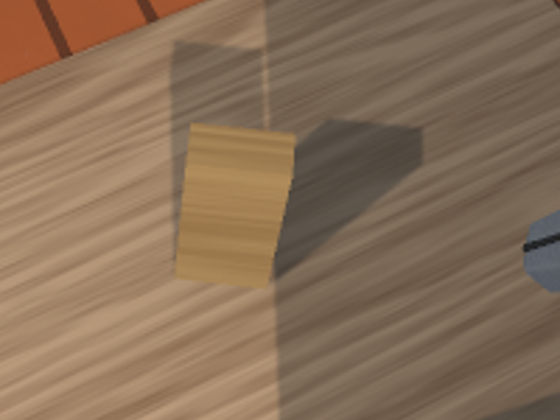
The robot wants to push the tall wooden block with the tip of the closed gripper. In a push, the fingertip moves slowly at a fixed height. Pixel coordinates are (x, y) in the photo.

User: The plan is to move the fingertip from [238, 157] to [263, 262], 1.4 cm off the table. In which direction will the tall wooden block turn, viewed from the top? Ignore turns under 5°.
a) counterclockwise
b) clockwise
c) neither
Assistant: b
